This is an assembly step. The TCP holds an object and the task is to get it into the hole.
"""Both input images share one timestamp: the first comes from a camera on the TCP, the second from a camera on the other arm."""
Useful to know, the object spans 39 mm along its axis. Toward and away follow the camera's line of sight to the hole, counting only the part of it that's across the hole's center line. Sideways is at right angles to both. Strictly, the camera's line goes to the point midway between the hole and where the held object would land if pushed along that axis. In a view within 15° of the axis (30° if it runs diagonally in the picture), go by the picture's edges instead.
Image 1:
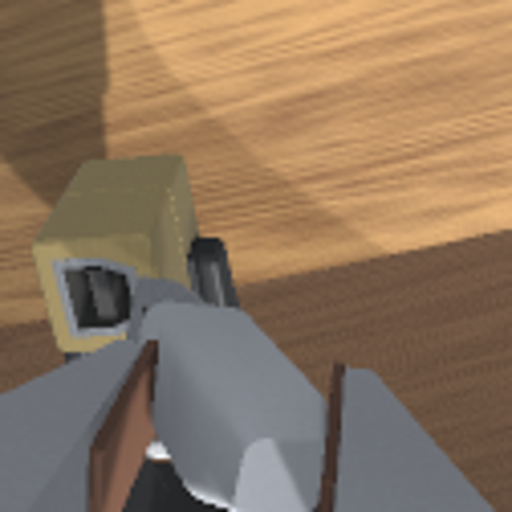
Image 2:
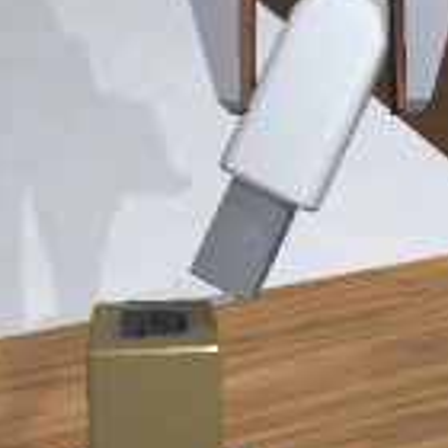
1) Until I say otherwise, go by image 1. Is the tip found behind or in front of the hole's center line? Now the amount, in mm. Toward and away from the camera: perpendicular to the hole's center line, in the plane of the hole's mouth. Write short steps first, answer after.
Image 1: tip at (161, 312), hole at (100, 297)
Image 2: tip at (224, 285), hole at (153, 322)
Let g be the gap along the axis, d the offset away from image 1's camera, and s the offset to the right in image 1
s ≈ 7.1 mm
In image 1 it looks -1.4 mm out along the axis: 0.56 g + 0.83 d - 0.04 s = -1.4
In image 2 it looks 3.8 mm out along the axis: 0.93 g - 0.31 d - 0.18 s = 3.8
Solving: g = 4.1 mm, d = -4.1 mm
Answer: In front, 4.1 mm
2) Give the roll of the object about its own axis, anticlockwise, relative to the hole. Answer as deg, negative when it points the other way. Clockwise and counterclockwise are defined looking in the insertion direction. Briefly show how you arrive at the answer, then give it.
Across its tip, its midline runs from (130, 309) to (191, 315)
Matched to the hole, that would run from (130, 320) to (191, 303)
So it's rolled about 22° clockwise
Answer: -22
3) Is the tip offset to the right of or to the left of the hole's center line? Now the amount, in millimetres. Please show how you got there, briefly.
Tip at (161, 312), hole at (100, 297)
Gap along the axis ≈ 4.1 mm
Pushed straight in, it lands at (167, 294)
Its miss has a component of 61.0 px to the right
Scale that way ≈ 8.6 px/mm
Offset = 61.0 / 8.6 = 7.1 mm
Answer: Right, 7.1 mm
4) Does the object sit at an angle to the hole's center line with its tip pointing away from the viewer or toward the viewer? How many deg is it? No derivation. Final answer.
Away, 19°
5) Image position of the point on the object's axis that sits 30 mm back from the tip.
(247, 431)
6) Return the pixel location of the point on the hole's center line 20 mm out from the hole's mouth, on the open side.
(55, 396)
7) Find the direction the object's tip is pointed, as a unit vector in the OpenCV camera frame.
[-0.39, -0.14, 0.91]
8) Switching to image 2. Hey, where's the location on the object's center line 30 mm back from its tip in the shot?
(332, 52)
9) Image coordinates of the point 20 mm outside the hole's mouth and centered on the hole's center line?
(151, 150)
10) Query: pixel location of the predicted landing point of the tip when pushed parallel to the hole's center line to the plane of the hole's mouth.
(224, 320)
